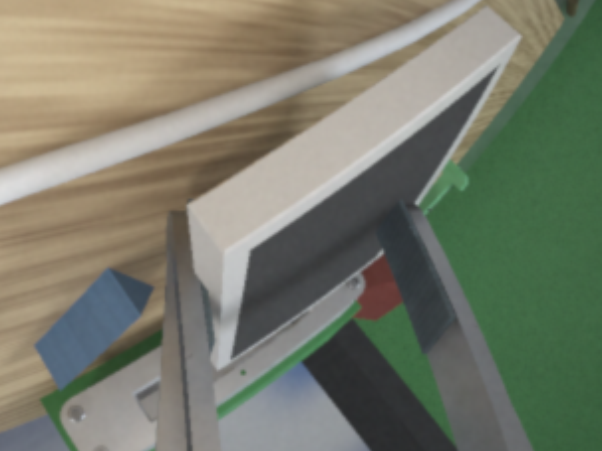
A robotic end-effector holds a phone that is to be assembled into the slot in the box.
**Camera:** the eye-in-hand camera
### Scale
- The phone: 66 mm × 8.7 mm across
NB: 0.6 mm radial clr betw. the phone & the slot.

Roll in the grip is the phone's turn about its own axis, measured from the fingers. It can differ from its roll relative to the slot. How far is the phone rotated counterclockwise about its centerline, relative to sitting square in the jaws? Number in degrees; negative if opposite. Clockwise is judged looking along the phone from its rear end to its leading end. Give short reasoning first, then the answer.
Across its leading end, its midline runs from [290, 291] to [304, 311]
Square in the fingers, that would run from [295, 289] to [298, 313]
So it's rolled about 29° counterclockwise
So: +29
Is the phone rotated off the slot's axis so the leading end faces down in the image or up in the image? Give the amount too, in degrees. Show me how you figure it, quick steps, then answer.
Leading end at [297, 301]
50 mm back along its center line: [325, 245]
If it were straight, that would be at [351, 224]
The difference has a component of 18.3 px down in the image
At about 3.79 px/mm, that's 18.3 / 3.79 = 4.8 mm
Its rear end leans asin(4.8 / 50) = 6° that way, so its leading end points up in the image
So: up, 6°
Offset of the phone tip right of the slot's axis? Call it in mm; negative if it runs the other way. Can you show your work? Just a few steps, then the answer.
Leading end at [297, 301], slot at [227, 352]
Gap along the axis ≈ 20.7 mm
Pushed straight in, it lands at [281, 322]
Its miss has a component of 56.3 px right
Scale that way ≈ 2.83 px/mm
Offset = 56.3 / 2.83 = 19.9 mm
So: +19.9
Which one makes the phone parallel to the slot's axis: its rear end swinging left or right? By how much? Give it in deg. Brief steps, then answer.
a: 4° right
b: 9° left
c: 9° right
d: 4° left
Leading end at [297, 301]
50 mm back along its center line: [325, 245]
If it were straight, that would be at [351, 224]
The difference has a component of 28.7 px left
At about 3.8 px/mm, that's 28.7 / 3.8 = 7.6 mm
Its rear end leans asin(7.6 / 50) = 9° that way, so its leading end points right
So: c
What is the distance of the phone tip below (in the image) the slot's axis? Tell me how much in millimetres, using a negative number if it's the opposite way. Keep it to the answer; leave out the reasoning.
-9.4
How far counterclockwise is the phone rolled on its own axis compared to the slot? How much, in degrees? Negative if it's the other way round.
-3
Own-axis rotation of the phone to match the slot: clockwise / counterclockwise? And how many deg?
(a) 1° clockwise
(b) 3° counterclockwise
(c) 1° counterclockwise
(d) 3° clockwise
b
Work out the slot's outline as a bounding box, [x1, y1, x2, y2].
[135, 289, 310, 419]
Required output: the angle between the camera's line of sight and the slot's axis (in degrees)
19°
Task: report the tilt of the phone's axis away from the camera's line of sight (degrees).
17°
